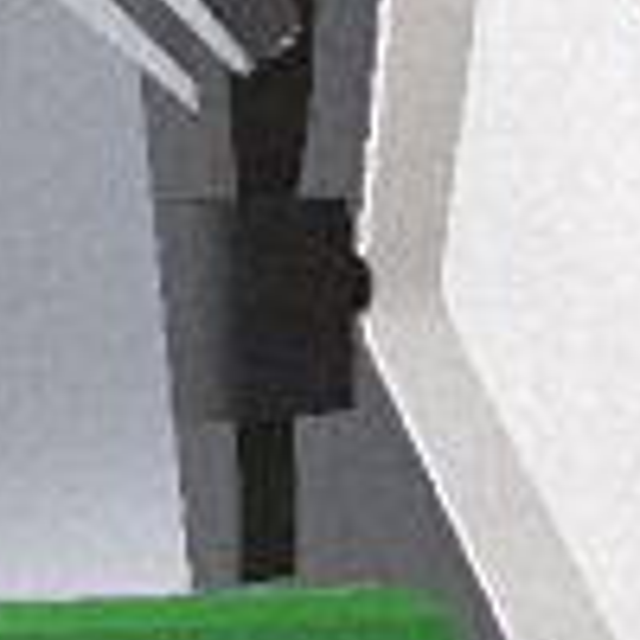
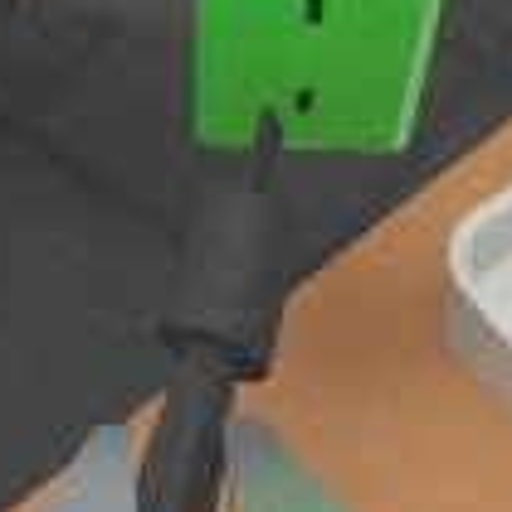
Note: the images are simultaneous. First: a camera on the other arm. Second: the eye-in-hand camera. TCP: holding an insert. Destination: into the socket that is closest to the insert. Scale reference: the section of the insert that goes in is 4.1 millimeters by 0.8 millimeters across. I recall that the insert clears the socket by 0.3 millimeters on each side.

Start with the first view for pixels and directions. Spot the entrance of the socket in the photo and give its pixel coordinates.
(233,592)
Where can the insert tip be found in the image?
(267,579)
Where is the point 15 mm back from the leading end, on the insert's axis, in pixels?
(260,334)
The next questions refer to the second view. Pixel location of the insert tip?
(274,117)
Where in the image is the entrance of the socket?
(304,102)
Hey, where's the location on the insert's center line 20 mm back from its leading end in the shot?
(222,318)
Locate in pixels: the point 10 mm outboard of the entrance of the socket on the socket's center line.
(304,202)
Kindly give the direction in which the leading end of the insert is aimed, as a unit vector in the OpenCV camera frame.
[0.25, -0.78, 0.57]
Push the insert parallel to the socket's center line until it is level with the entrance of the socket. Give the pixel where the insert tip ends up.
(274,110)
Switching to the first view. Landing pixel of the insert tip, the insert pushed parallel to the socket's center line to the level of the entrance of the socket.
(267,592)
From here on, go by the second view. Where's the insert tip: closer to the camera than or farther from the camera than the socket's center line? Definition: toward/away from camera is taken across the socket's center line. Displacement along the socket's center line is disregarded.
Farther
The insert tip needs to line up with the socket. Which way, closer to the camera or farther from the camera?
Closer
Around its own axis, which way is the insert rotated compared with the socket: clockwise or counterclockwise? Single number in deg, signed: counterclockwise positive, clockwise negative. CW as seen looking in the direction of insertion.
24
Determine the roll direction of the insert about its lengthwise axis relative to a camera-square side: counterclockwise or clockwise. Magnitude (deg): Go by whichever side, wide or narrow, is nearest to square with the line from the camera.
Hard to tell from this view: probably between 9° clockwise and 41° counterclockwise. I'd look again from closer, or from another side.
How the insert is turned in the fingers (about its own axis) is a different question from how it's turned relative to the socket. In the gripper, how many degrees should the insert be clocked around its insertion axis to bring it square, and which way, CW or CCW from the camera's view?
24° CW
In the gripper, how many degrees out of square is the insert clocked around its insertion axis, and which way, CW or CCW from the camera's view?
24° CCW
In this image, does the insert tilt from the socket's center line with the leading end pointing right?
Yes
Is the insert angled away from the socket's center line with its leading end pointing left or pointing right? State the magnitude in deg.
12° right
